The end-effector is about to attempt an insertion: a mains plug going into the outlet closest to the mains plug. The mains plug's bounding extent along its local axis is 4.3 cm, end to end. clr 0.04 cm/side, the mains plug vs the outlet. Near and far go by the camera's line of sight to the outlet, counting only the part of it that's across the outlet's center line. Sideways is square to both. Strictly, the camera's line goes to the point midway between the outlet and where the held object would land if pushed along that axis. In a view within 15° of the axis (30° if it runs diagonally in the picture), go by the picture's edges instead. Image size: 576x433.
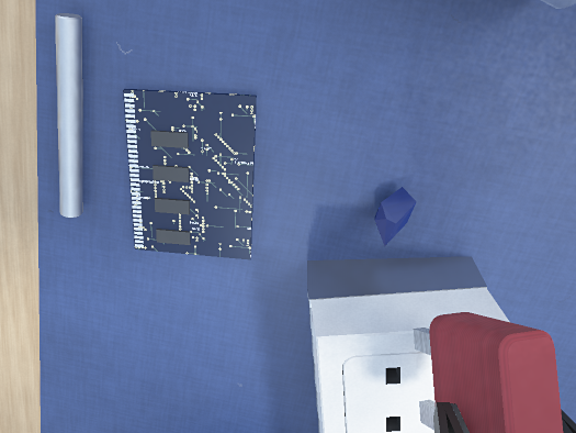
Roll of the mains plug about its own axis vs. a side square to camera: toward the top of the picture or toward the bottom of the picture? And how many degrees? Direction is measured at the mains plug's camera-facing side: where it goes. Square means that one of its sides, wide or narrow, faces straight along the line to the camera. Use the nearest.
down, 28°

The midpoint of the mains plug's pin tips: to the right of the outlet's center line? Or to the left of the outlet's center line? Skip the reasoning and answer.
right

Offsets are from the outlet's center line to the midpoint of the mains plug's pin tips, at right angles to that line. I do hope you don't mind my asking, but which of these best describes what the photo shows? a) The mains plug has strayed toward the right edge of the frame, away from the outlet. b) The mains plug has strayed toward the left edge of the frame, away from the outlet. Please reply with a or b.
a

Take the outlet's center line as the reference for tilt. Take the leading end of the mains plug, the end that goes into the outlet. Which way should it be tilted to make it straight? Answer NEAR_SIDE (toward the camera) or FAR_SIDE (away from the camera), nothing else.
NEAR_SIDE

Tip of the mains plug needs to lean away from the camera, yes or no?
No

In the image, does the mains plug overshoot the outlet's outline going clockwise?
Yes.

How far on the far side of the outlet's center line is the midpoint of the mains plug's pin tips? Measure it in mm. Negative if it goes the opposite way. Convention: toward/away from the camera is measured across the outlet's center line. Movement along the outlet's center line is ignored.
-16

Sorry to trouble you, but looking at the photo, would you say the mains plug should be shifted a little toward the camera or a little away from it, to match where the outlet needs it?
away
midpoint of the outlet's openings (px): (393, 400)
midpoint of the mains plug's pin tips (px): (421, 373)
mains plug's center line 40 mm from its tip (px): (528, 423)
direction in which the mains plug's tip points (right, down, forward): [-0.27, 0.09, 0.96]
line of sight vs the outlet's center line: 48°
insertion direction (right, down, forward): [0.05, -0.39, 0.92]
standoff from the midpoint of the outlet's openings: 7 mm
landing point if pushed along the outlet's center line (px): (415, 357)
